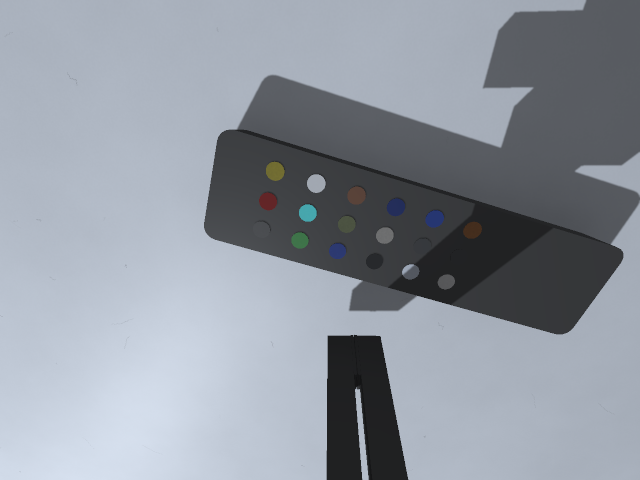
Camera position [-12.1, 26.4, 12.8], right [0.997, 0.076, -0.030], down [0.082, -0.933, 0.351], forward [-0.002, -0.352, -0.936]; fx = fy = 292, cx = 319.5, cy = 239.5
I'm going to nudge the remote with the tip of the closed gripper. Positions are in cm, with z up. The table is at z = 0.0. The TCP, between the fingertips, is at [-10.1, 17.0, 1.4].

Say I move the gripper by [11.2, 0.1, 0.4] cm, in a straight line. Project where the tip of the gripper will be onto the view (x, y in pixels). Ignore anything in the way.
[594, 367]

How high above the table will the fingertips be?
1.8 cm

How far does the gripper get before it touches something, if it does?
All the way

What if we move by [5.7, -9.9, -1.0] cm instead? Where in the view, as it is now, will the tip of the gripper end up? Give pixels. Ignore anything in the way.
[423, 465]

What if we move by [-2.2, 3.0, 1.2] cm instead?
[310, 298]

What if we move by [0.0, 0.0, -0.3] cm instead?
[352, 337]
